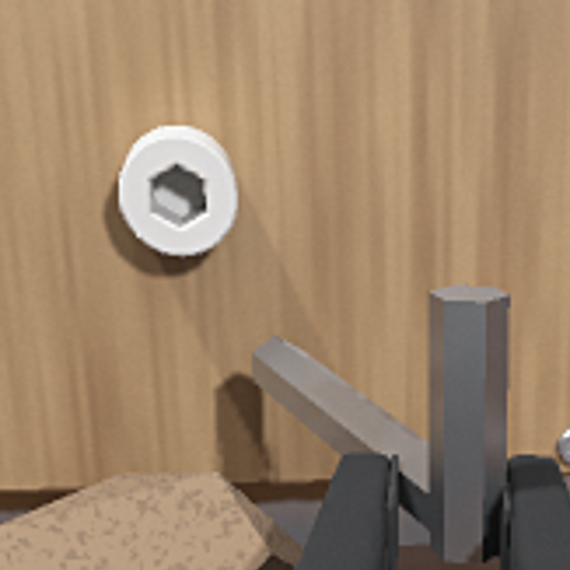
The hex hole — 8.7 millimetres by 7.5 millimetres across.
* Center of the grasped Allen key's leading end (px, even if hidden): (275, 363)
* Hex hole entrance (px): (178, 197)
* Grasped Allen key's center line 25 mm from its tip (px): (334, 410)
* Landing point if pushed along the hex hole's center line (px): (273, 346)
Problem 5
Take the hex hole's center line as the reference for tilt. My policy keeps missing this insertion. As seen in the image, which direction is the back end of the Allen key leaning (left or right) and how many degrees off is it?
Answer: Right, 16 degrees
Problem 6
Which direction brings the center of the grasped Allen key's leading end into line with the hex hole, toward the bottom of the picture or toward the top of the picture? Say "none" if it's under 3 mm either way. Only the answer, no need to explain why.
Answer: Up
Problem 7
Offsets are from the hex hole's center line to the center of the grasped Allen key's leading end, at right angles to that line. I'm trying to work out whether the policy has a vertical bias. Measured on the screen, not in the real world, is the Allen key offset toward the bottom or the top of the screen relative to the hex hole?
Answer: Bottom
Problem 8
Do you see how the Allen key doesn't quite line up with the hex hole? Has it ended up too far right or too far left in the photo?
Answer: It's ended up too far right.
